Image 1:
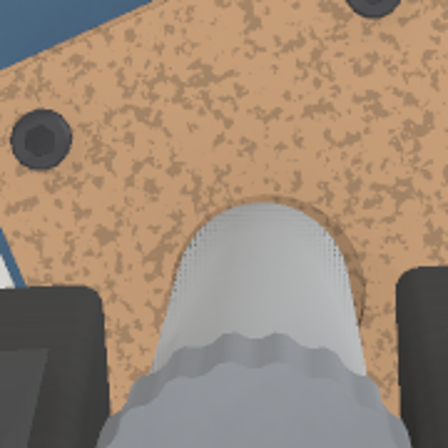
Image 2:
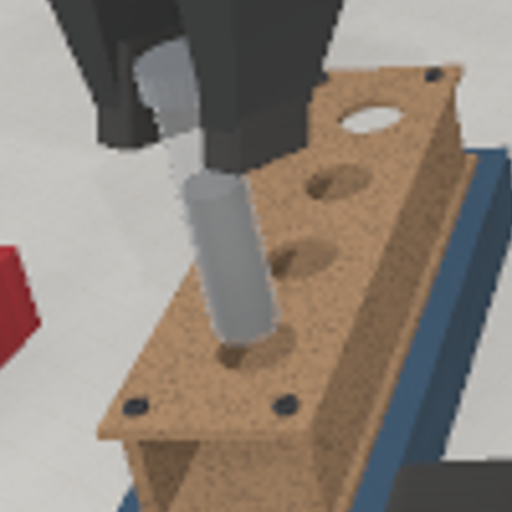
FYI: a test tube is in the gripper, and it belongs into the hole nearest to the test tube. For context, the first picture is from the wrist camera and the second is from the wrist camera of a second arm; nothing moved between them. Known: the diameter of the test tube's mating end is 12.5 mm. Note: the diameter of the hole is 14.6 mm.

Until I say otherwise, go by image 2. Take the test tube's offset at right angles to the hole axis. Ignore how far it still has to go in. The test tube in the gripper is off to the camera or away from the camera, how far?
To the camera, 1.2 mm.

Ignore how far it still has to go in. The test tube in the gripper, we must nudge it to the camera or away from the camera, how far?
Away from the camera, 1.2 mm.

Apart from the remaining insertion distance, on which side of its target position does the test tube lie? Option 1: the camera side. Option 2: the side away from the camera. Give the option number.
1

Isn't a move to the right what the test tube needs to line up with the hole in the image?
Yes

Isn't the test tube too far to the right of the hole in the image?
No

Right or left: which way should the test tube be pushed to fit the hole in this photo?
It should be pushed to the right.
